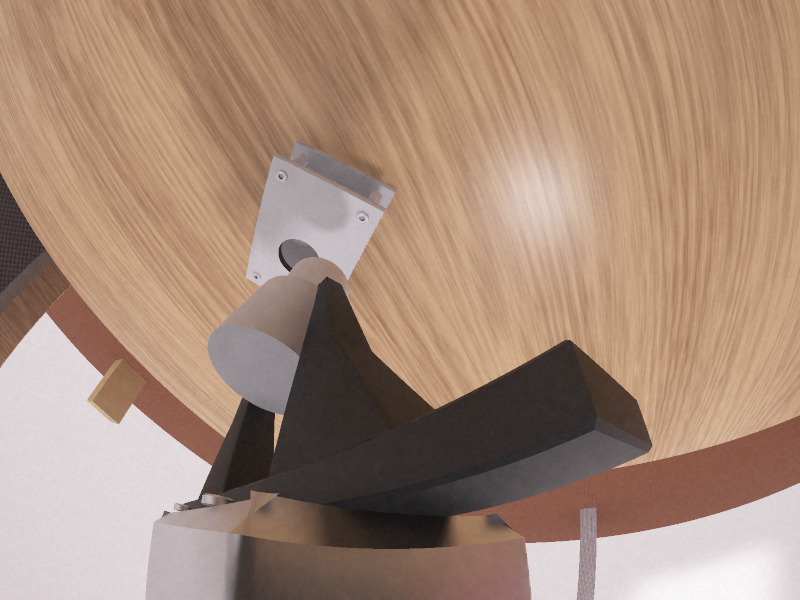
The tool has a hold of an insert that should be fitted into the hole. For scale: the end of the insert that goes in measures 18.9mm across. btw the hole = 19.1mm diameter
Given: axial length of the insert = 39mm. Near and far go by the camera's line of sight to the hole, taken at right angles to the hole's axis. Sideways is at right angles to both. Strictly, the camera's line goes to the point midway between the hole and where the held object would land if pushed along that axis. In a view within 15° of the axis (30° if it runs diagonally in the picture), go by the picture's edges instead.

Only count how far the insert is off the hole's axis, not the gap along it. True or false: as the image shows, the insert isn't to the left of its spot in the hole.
True
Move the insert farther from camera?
Yes
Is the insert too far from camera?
No
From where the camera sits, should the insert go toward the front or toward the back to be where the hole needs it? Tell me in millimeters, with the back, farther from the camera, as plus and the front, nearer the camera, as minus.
+23 mm
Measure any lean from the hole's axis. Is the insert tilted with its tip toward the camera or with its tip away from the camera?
It's tilted 6° with its tip away from the camera.
